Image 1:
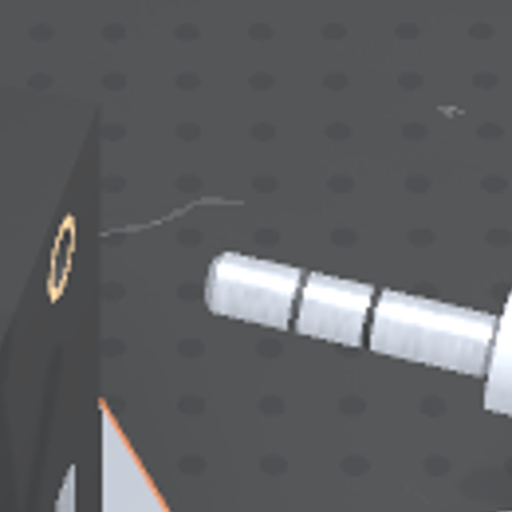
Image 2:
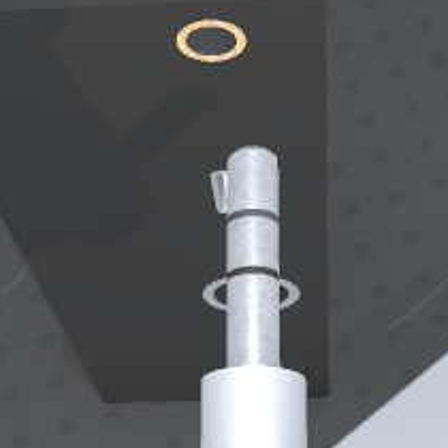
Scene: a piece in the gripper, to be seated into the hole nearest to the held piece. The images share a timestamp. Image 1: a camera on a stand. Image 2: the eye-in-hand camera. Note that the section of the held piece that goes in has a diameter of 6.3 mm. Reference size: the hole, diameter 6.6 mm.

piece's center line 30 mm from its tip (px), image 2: x=253, y=380
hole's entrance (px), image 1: x=61, y=258
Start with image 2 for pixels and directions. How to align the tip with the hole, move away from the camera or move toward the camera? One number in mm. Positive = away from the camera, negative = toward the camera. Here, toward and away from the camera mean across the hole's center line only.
-3.8
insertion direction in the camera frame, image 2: [0.00, -0.93, 0.36]
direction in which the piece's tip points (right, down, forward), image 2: [0.00, -0.95, 0.31]
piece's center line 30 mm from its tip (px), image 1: x=498, y=348
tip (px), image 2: x=252, y=153
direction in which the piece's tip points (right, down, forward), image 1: [-0.95, -0.23, 0.22]
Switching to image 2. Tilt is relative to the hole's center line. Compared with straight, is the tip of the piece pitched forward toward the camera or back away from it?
The tip is pitched forward toward the camera.
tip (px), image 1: x=210, y=279
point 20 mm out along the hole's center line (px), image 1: x=253, y=295
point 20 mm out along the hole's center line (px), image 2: x=210, y=179
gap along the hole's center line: 14.3 mm
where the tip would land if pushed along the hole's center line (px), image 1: x=75, y=253
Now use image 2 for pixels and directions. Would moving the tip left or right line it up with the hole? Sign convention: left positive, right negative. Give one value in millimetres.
5.2
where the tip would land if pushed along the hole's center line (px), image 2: x=251, y=57
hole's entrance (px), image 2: x=211, y=41
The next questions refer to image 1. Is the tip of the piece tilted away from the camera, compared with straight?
No
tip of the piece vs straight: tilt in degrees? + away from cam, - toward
-2°
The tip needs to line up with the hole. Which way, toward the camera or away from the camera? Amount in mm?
toward, 6.4 mm
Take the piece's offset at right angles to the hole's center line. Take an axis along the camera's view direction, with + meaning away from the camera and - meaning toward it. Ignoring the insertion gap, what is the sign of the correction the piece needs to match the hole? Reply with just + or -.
-
